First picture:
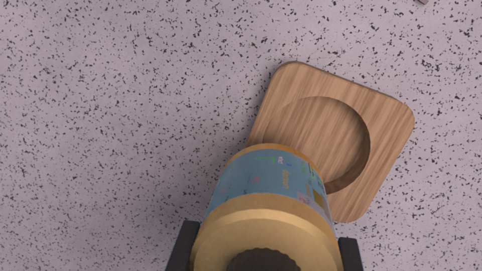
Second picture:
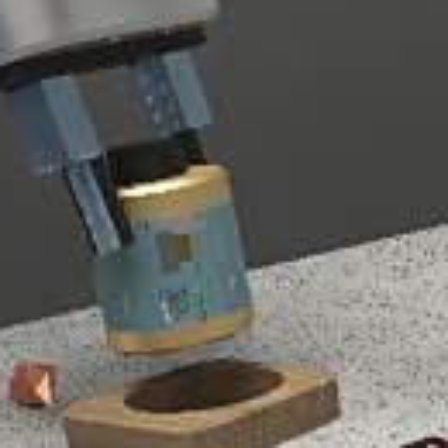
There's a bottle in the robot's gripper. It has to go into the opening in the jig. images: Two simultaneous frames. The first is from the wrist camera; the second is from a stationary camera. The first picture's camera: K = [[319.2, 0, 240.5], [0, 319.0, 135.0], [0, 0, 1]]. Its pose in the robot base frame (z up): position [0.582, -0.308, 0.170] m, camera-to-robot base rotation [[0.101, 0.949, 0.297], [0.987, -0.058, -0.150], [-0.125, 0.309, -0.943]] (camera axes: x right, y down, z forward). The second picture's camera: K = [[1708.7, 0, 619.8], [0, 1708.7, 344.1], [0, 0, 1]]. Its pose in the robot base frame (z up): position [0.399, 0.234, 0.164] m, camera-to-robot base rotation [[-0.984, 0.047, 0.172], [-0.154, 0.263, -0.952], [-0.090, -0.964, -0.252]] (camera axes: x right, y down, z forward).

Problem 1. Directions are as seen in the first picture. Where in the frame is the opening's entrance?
[315, 148]
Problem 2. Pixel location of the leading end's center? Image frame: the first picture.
[270, 189]
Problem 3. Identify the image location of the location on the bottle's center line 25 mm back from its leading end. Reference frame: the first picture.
[268, 220]
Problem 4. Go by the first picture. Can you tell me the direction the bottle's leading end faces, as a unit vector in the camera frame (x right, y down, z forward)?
[0.12, -0.36, 0.93]
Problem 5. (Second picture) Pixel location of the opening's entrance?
[205, 389]
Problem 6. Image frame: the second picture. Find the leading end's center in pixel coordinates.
[183, 336]
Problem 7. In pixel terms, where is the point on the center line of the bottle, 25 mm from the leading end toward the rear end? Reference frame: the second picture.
[169, 268]
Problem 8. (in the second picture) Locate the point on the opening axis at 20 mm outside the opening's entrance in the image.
[196, 332]
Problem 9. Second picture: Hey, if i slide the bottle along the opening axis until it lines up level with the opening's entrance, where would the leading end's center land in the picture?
[189, 372]
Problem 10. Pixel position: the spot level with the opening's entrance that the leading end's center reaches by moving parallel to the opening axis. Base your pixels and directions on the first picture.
[271, 178]
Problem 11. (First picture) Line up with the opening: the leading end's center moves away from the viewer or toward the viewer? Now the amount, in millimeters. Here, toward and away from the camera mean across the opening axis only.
15.1 mm toward
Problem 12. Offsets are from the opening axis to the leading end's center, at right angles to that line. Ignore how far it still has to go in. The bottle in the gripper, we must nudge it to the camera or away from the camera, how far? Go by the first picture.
To the camera, 15.1 mm.
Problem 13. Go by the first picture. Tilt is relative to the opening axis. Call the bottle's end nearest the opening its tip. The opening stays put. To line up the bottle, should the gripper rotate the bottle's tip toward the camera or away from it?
Rotate the tip 3° away from the camera.
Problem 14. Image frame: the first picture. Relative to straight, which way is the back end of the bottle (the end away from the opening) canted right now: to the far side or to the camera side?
Far side
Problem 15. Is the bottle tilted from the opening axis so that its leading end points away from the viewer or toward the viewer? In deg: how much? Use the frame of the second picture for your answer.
1 deg toward
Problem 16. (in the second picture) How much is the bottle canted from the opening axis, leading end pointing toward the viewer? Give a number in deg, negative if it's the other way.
+1
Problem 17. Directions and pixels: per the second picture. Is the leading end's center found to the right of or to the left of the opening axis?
Left
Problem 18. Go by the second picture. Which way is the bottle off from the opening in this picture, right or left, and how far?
Left, 4.3 mm
